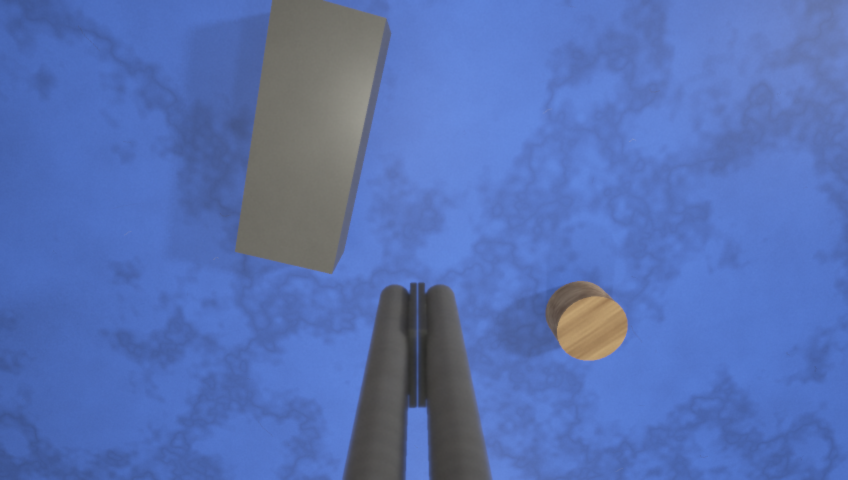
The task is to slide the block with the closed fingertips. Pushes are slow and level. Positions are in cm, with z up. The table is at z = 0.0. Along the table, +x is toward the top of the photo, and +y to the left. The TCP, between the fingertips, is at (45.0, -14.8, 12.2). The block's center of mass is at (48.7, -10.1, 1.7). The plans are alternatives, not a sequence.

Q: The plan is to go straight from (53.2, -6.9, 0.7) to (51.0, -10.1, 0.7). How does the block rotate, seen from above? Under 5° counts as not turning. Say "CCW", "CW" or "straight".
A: CW

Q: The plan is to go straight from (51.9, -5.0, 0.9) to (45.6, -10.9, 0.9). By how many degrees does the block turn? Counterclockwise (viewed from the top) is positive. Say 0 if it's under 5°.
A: 34

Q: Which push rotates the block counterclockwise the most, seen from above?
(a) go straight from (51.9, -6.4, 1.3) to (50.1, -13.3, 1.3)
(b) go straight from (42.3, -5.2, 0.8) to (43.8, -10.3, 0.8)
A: (b)

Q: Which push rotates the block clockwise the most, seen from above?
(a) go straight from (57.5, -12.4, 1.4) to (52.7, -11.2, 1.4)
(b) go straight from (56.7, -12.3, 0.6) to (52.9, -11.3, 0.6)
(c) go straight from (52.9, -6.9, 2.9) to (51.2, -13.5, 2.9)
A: (c)

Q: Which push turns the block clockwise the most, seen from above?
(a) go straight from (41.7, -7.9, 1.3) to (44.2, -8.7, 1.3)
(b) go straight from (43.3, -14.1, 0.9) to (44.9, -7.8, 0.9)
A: (b)

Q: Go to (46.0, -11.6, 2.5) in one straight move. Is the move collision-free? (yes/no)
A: no
